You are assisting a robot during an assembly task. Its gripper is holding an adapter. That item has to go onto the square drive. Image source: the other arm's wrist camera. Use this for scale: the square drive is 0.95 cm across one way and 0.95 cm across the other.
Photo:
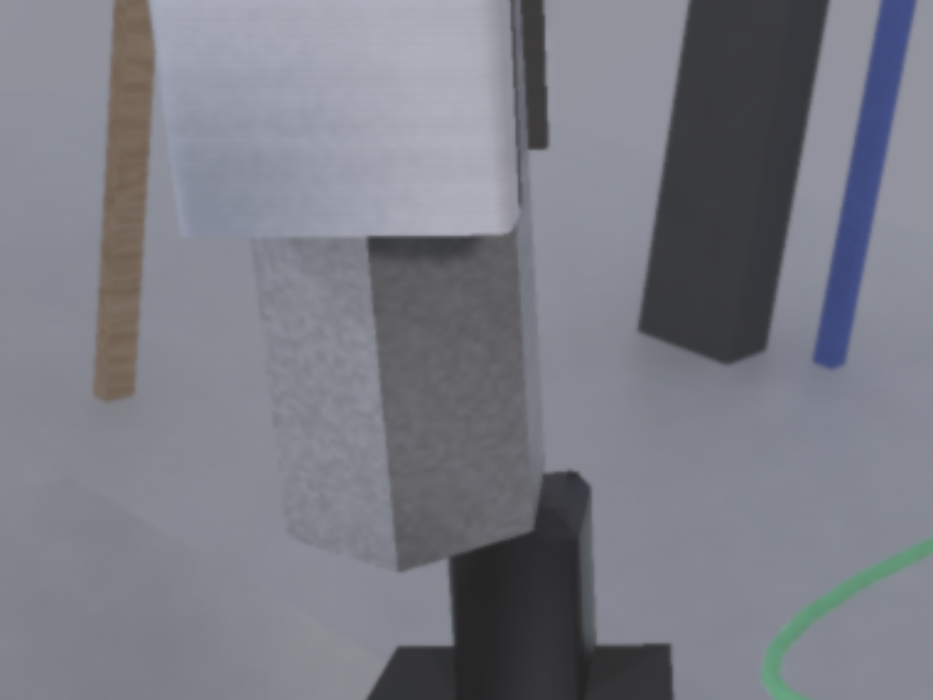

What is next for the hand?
Tilt the adapter's rear end 4° away from the camera, pivoting on its leading end. Turn it 2° clockwise, as seen from its rear end. Shift the adapter 7.0 mm right and 2.4 mm away from the camera. Then push it straight on.
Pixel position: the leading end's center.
[422, 502]
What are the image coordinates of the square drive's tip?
[520, 489]
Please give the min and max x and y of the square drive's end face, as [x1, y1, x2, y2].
[457, 467, 579, 513]
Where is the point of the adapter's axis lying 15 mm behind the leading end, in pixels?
[405, 304]
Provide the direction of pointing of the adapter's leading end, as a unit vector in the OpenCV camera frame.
[0.00, 0.95, 0.32]
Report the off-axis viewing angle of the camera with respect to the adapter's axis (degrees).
61°
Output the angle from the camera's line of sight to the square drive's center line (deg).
66°
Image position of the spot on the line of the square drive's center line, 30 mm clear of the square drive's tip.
[500, 83]
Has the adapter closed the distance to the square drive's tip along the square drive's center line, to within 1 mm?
Yes
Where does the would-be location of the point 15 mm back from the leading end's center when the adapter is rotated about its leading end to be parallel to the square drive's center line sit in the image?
[408, 299]
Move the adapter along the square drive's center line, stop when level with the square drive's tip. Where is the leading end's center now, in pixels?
[423, 512]
